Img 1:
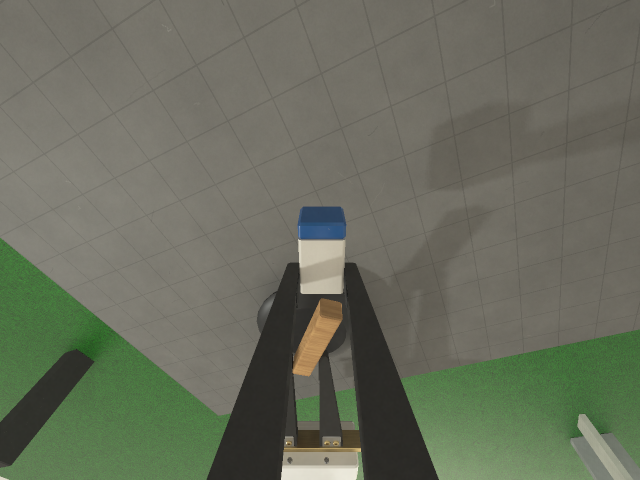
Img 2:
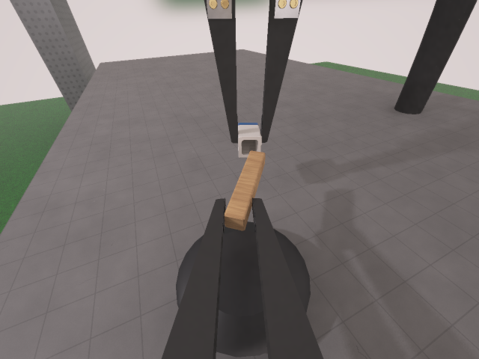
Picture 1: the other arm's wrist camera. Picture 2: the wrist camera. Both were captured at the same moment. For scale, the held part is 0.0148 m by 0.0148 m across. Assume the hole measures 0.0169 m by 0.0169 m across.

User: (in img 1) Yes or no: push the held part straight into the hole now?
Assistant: No. Tilt the held part's rear end 17° right and 10° towards the camera, pivoting on its tip. Move the held part 6.2 mm left. Then slide it straight in.
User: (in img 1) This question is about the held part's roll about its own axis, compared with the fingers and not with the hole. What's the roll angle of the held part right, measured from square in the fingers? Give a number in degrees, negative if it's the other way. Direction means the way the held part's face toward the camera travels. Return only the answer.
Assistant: -1
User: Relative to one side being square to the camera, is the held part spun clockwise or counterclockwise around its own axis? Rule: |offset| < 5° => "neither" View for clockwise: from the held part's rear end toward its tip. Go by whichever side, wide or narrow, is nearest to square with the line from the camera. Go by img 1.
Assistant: clockwise
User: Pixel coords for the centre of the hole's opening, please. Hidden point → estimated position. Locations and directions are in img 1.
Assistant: [321, 281]
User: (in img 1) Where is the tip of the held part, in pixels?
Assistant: [331, 308]
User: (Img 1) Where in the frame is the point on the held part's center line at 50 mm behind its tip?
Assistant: [310, 349]
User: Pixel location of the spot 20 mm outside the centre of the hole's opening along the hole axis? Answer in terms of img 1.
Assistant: [321, 307]
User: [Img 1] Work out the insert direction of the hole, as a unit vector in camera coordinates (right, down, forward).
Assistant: [0.00, -0.88, -0.47]
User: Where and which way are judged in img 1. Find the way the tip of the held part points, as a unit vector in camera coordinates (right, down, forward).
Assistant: [0.29, -0.75, -0.59]
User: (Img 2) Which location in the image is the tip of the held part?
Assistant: [257, 157]
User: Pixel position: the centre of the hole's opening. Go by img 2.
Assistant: [249, 147]
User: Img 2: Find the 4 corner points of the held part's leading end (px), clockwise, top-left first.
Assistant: [250, 150], [264, 152], [264, 163], [250, 161]
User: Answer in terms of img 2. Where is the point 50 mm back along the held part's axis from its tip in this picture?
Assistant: [244, 195]
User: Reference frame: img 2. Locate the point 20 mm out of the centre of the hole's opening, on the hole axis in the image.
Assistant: [250, 156]
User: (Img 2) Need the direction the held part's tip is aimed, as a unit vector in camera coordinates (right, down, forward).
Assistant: [0.27, -0.68, 0.69]
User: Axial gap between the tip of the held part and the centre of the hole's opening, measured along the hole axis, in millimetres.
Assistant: 21.3 mm
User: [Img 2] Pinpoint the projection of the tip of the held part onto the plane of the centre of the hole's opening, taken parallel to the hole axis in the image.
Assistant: [255, 147]
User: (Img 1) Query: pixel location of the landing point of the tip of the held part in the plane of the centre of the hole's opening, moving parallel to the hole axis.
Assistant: [332, 281]
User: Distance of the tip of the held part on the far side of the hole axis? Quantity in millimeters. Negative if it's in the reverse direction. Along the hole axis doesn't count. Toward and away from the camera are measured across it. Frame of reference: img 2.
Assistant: +1.4
